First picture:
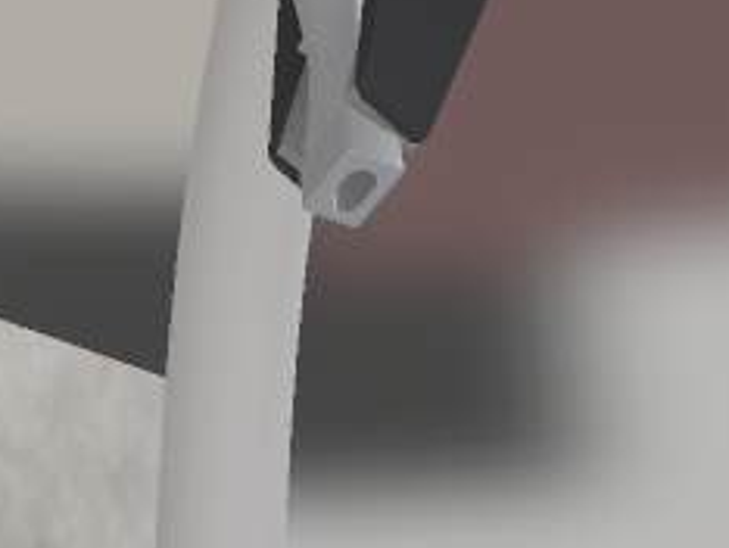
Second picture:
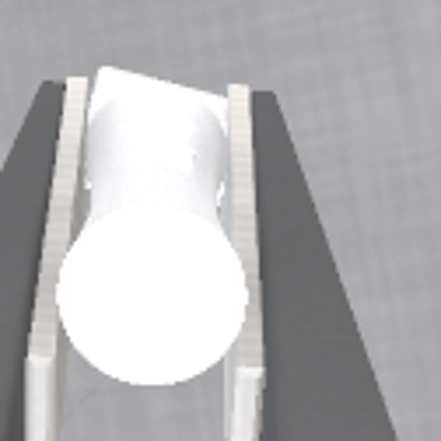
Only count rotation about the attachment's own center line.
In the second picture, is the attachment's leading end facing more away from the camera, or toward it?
away
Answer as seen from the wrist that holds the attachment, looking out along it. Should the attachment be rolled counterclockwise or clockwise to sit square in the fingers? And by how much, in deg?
counterclockwise, 12°
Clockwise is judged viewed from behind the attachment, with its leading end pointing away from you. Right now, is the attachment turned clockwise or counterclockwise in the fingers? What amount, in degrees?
clockwise, 12°
